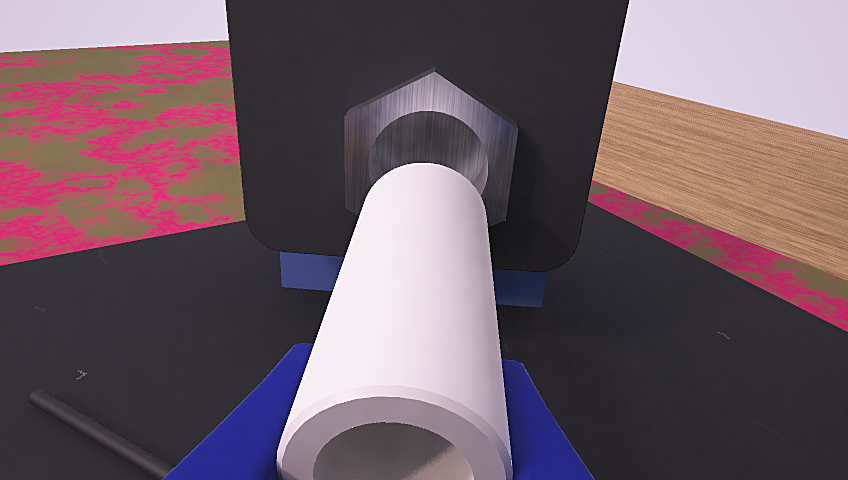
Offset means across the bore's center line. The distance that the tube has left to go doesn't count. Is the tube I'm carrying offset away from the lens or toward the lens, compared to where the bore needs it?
It's offset away from the lens.
